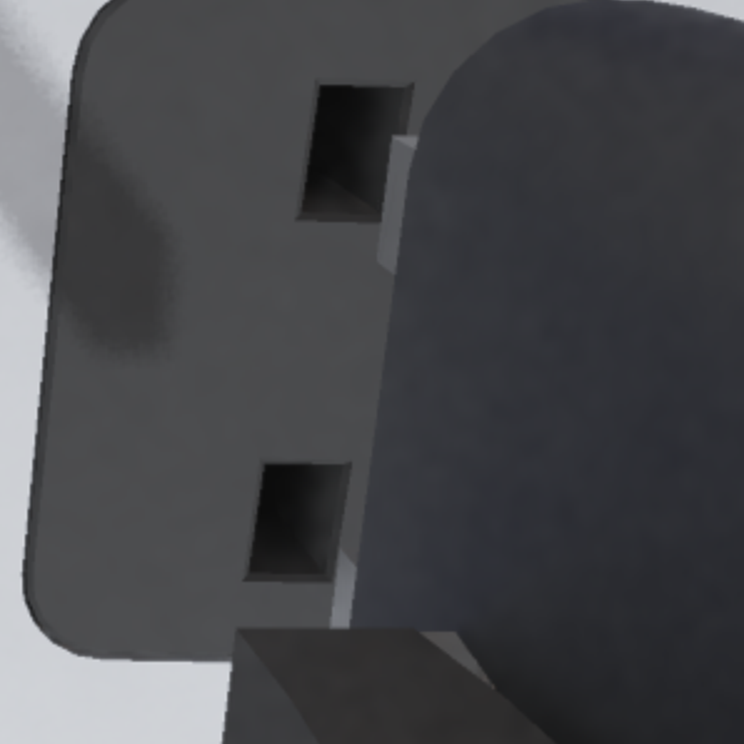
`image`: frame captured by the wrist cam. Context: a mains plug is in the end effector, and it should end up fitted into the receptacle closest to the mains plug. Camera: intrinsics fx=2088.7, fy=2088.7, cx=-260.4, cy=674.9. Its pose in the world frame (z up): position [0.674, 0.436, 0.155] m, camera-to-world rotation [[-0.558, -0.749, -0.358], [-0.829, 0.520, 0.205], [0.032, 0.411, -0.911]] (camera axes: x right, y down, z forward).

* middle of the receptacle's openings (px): (324, 343)
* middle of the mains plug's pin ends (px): (392, 405)
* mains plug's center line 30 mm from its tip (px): (629, 626)
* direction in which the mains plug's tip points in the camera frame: [-0.03, -0.41, 0.91]
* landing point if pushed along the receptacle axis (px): (328, 346)
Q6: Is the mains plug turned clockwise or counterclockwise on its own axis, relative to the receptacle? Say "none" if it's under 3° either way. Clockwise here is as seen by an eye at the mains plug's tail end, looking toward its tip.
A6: none
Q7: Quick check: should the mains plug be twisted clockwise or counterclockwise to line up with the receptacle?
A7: clockwise
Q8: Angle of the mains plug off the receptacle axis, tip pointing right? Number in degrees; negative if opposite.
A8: 0
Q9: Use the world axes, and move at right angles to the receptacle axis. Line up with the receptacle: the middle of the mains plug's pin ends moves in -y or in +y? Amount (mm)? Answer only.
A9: 0 mm
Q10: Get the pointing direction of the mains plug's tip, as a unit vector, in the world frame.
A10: [0.00, 0.00, -1.00]
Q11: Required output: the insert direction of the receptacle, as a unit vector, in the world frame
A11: [0.00, 0.00, -1.00]
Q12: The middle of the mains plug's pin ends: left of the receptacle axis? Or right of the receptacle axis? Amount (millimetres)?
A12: 0 mm
